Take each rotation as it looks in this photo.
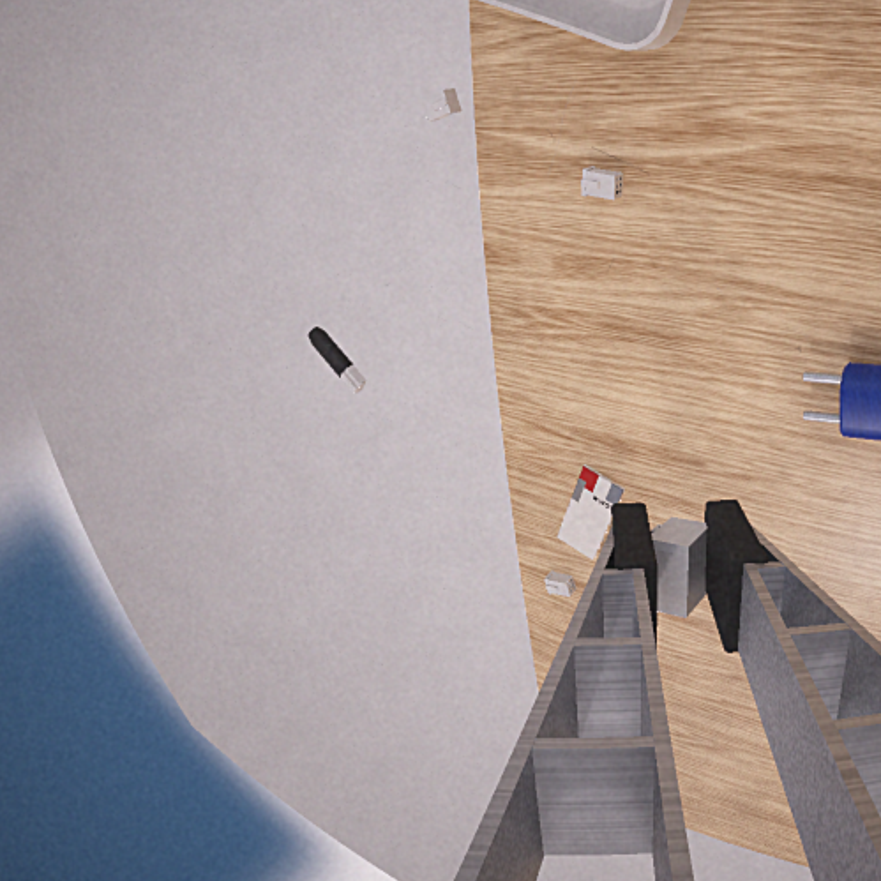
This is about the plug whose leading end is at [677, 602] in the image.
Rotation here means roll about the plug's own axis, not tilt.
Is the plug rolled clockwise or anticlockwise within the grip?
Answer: clockwise
